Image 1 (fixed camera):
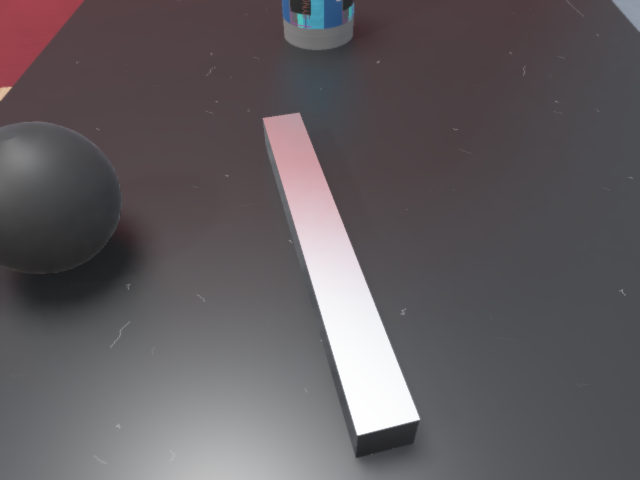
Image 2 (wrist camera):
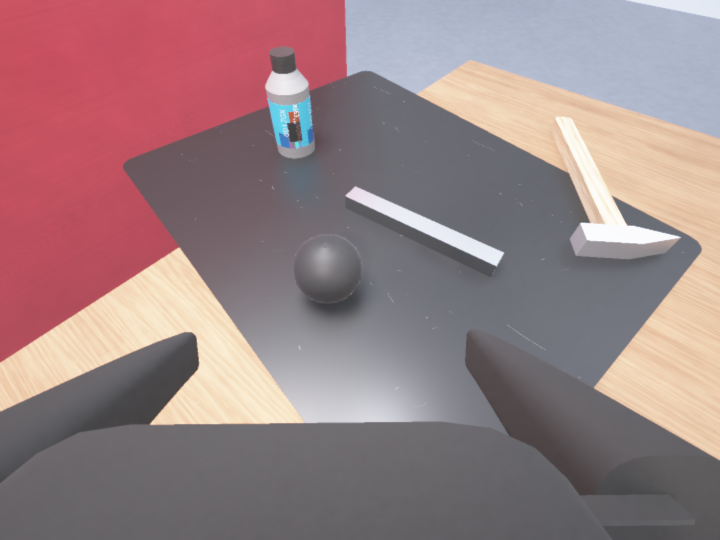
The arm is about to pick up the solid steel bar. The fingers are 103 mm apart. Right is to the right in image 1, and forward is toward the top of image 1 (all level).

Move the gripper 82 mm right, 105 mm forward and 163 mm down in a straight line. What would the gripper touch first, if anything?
The table
